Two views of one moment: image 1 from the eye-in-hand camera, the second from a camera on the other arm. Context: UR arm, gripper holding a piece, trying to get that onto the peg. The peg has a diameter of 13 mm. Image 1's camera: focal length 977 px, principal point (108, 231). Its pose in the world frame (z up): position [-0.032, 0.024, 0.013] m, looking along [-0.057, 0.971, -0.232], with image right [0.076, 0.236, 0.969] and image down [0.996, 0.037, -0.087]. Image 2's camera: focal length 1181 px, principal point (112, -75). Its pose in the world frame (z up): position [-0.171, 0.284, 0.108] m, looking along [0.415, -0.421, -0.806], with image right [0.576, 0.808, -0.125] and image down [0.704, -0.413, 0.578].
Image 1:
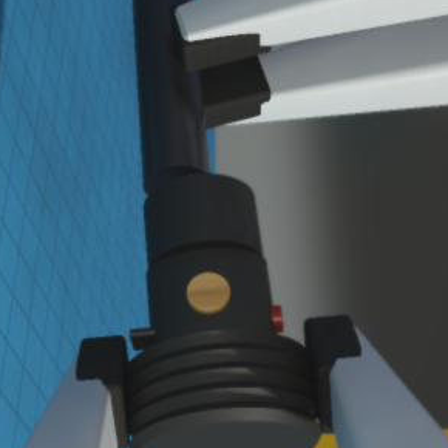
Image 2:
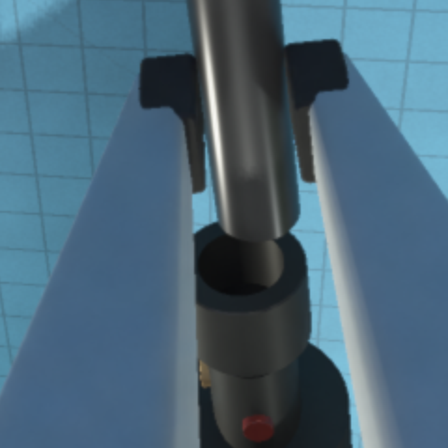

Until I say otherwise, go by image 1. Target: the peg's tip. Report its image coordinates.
(177, 184)

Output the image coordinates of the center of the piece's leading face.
(198, 203)

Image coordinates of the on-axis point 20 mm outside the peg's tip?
(184, 278)

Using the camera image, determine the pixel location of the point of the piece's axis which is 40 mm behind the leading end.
(221, 412)

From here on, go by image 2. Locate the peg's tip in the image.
(258, 210)

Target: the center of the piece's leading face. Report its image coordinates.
(240, 262)

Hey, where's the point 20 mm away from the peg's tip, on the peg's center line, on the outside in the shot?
(268, 300)

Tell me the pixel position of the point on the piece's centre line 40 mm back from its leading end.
(260, 430)

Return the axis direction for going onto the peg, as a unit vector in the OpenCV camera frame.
[-0.15, -0.85, -0.50]

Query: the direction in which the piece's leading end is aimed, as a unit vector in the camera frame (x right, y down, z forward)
[-0.14, -0.86, -0.49]

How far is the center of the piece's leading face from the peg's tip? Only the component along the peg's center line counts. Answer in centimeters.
0.69 cm

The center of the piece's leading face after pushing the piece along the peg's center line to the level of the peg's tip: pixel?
(236, 230)

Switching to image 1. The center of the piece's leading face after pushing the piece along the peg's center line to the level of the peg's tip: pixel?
(195, 172)

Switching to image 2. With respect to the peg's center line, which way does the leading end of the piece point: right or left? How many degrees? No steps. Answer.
Right, 1°

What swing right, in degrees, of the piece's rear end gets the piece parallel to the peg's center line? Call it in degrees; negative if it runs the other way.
1

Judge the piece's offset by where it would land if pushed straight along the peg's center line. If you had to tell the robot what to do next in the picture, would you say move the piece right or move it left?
I'd say move it right.

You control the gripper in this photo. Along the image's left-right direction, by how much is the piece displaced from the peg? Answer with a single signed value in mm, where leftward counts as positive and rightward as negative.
+3.7 mm

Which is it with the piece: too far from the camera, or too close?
Too close to the camera, 3.7 mm.

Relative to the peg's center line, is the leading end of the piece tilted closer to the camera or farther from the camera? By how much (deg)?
Farther, 1°

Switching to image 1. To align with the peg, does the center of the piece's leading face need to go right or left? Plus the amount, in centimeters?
Left, 0.37 cm

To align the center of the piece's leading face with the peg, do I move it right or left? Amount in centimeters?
Left, 0.37 cm
